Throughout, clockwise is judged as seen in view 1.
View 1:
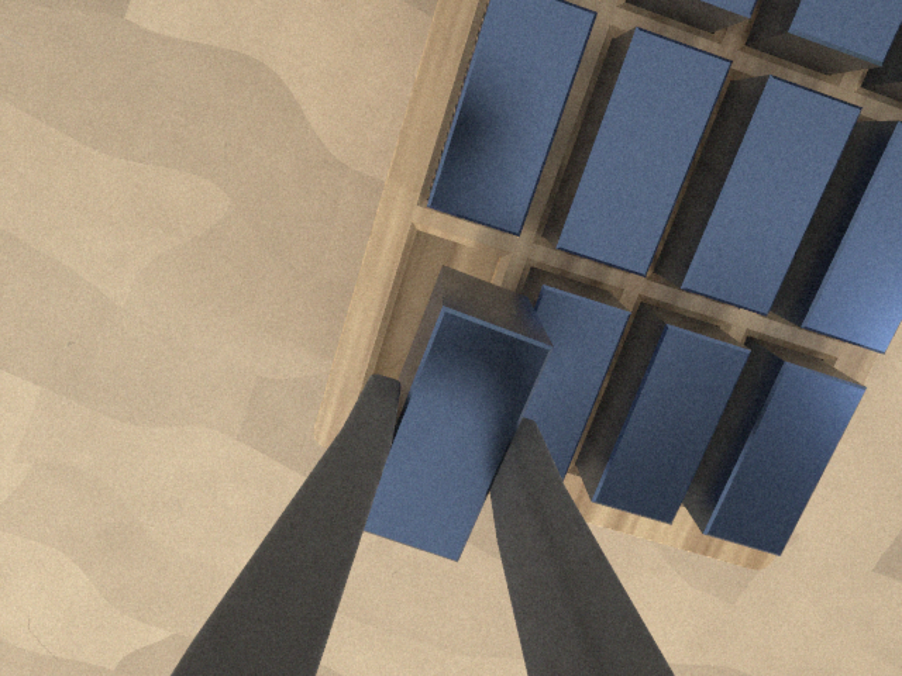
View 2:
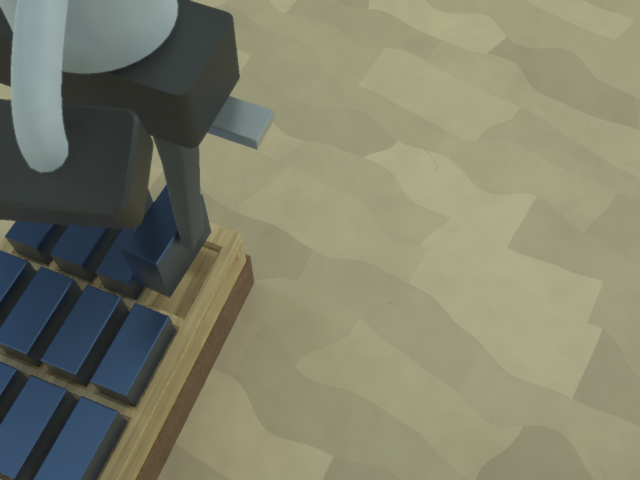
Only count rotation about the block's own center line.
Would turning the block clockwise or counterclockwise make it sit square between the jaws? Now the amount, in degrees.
3° counterclockwise
